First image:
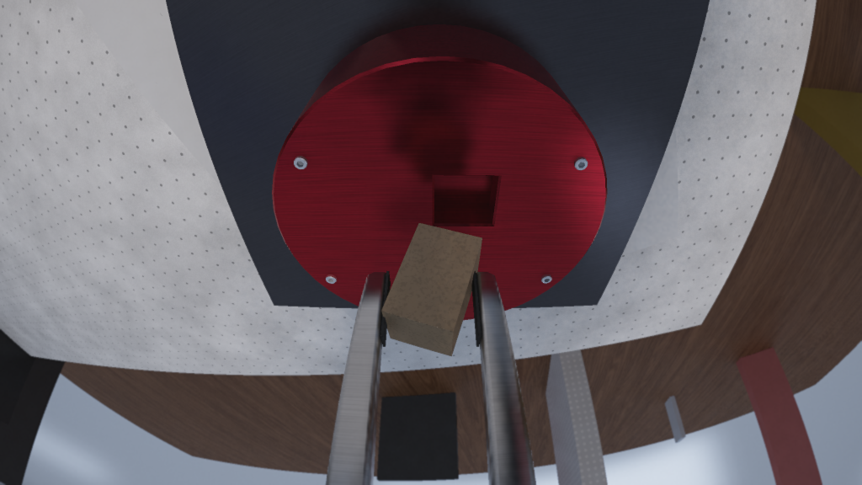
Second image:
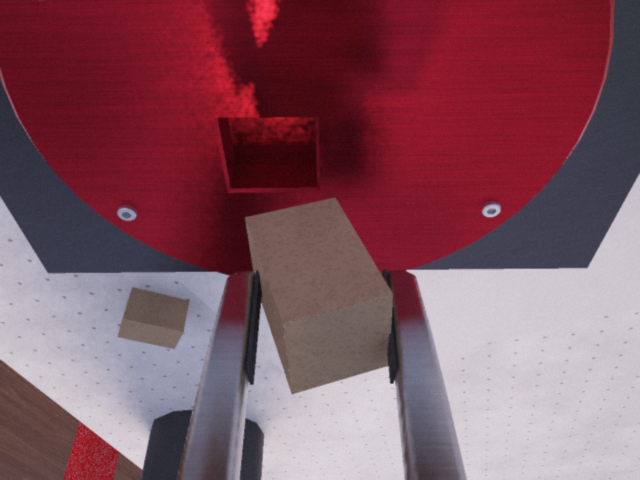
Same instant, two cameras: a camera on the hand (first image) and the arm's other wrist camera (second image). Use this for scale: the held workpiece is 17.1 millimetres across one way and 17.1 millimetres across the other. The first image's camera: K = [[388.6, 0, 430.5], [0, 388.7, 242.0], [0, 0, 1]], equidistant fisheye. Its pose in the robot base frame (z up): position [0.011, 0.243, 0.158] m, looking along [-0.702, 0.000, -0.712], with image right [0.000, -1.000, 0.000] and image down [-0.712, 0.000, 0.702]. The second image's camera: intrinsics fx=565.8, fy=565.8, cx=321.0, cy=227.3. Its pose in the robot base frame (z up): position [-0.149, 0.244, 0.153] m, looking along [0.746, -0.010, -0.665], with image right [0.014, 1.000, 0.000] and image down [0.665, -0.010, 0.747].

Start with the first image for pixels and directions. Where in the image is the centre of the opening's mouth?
(465, 202)
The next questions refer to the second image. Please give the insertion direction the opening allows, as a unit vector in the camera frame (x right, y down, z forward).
[0.00, -0.75, 0.67]
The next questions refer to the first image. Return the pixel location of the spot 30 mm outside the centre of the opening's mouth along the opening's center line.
(472, 272)
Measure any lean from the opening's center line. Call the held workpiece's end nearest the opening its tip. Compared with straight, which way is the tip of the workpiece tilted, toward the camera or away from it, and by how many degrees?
Toward the camera, 8.3°
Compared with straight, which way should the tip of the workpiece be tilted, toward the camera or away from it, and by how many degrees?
Away from the camera, 8.3°
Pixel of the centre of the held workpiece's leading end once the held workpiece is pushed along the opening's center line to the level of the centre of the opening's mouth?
(447, 197)
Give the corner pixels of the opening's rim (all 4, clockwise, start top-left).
(434, 176), (499, 177), (492, 225), (434, 224)
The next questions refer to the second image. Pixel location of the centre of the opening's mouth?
(270, 157)
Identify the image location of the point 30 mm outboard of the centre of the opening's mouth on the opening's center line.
(260, 266)
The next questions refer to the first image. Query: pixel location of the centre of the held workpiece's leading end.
(449, 248)
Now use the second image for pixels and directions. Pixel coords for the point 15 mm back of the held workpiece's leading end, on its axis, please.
(317, 295)
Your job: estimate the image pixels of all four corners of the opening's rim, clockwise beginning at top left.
(217, 120), (315, 119), (317, 189), (230, 190)
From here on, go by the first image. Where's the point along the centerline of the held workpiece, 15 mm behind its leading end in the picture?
(433, 294)
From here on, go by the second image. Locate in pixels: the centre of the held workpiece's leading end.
(294, 243)
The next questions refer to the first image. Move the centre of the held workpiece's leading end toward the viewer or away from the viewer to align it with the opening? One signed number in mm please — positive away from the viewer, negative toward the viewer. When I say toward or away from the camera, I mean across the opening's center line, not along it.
2.4
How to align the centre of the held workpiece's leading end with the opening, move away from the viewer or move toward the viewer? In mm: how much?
2.4 mm away
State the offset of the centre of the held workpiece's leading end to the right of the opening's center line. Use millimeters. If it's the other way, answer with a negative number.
-5.7
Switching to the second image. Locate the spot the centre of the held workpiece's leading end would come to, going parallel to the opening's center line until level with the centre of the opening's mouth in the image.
(297, 162)
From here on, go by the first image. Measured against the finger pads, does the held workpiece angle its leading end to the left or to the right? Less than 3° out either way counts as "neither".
Right
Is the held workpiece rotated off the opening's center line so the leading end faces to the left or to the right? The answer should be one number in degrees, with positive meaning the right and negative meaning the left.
18.9
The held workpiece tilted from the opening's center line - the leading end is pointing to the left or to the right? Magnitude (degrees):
18.9° right
